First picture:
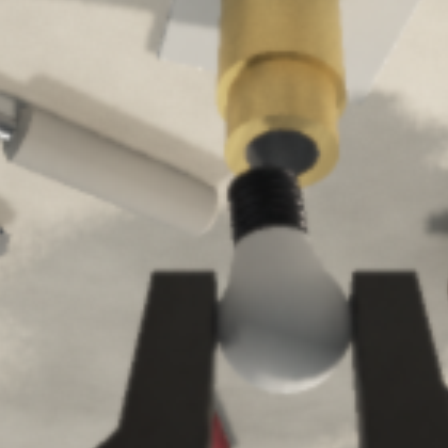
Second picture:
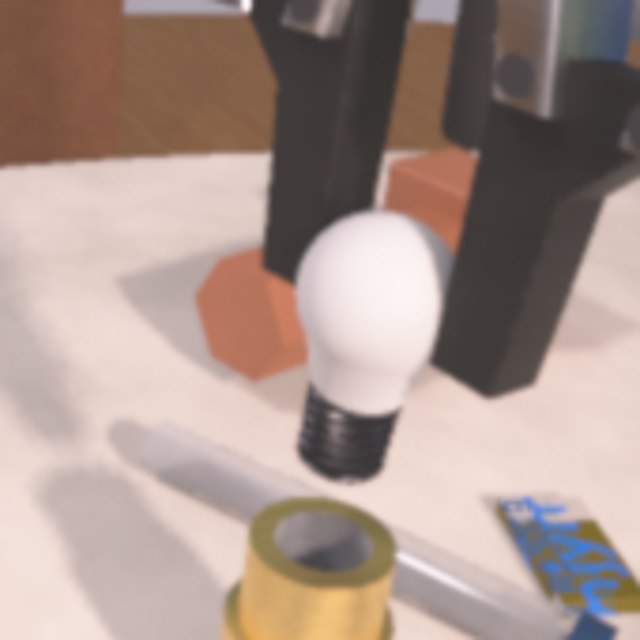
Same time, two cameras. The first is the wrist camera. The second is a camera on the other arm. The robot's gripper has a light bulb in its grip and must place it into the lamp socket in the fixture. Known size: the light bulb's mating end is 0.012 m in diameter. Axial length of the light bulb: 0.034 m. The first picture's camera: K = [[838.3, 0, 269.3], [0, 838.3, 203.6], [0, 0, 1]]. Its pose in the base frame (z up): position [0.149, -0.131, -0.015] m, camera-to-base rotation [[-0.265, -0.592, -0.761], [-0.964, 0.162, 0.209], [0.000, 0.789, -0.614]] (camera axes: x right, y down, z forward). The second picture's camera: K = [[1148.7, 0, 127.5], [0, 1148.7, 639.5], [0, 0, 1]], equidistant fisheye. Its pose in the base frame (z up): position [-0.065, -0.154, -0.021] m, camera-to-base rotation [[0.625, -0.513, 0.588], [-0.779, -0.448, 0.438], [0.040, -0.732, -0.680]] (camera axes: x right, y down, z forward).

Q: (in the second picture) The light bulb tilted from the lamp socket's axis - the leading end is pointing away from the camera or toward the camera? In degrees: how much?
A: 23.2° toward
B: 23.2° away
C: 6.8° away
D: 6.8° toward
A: C
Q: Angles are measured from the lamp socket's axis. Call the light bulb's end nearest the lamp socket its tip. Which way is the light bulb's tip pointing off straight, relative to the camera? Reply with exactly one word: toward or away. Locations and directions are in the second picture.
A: away
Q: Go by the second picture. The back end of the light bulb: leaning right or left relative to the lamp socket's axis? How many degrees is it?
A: right, 3.8°
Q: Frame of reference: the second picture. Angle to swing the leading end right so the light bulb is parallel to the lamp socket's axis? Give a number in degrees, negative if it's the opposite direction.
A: 3.8
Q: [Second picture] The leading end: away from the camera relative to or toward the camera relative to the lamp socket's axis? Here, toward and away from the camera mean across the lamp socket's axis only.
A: away
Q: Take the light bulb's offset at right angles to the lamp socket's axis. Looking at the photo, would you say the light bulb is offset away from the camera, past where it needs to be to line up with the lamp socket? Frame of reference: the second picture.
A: Yes
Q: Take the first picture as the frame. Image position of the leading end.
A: (263, 186)
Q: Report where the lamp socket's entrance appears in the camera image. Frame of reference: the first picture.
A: (281, 154)
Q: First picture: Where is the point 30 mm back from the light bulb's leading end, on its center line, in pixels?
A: (289, 357)
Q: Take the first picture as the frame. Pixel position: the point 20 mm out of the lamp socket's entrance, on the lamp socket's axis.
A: (283, 250)
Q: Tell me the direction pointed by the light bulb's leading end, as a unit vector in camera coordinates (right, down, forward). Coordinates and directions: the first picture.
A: [-0.13, -0.81, 0.57]
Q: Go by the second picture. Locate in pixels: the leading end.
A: (339, 455)
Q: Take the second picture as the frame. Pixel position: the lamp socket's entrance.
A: (323, 540)
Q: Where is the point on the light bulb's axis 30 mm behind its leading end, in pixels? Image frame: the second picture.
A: (391, 257)
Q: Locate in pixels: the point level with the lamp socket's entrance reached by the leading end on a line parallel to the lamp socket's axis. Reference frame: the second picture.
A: (328, 518)
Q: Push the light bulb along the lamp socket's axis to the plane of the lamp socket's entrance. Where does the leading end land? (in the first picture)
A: (263, 139)
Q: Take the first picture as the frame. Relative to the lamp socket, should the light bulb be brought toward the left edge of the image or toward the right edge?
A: It should be brought toward the right edge.
